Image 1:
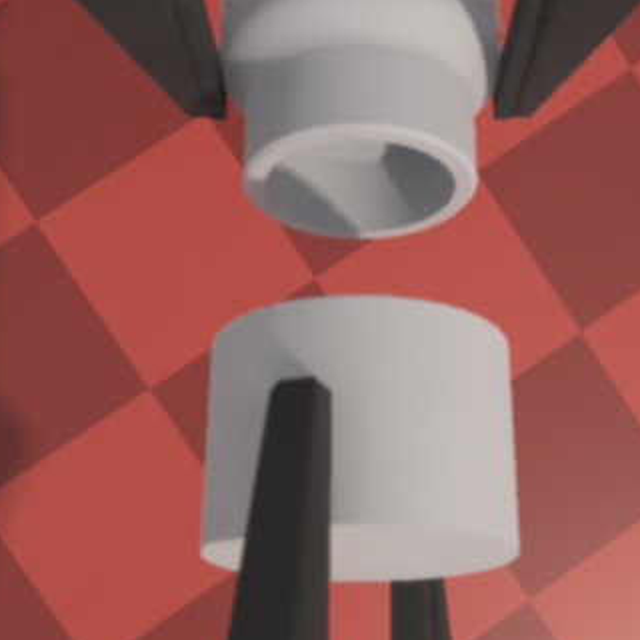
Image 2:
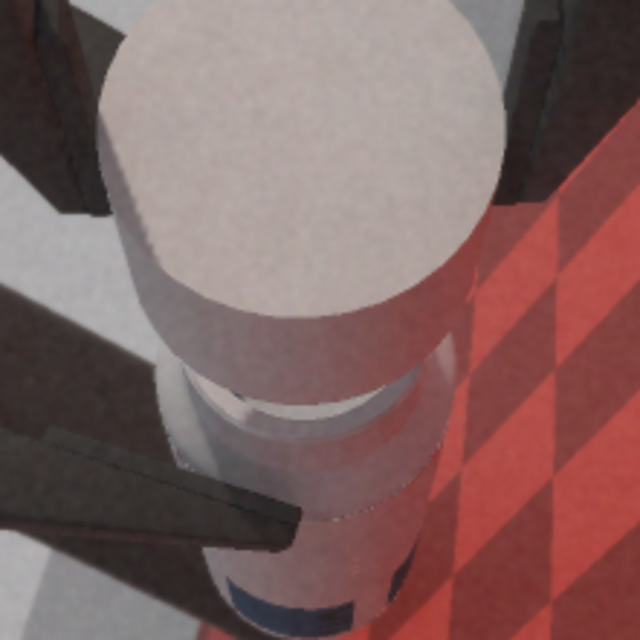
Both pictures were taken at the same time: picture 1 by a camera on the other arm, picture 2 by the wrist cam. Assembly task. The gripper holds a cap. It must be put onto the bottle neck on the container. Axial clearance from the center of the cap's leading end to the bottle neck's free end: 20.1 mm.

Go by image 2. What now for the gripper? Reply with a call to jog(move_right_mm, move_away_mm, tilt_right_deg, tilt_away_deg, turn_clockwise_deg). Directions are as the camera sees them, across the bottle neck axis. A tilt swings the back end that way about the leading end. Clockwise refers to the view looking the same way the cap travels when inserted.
jog(0.0, 0.0, 0, 0, 0)
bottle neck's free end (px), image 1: (359,189)
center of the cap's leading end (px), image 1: (359,351)
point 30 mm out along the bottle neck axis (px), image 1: (359,437)
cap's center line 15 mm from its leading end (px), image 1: (359,485)
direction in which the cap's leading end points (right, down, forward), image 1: [0.00, -0.92, 0.39]
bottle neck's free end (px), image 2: (304,317)
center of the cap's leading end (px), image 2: (302,239)
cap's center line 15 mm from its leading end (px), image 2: (301,167)
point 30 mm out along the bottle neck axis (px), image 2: (301,193)
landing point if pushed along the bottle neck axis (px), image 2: (304,317)
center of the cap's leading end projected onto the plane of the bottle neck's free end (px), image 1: (359,189)
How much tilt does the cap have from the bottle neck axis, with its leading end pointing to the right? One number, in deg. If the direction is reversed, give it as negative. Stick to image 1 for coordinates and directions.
0
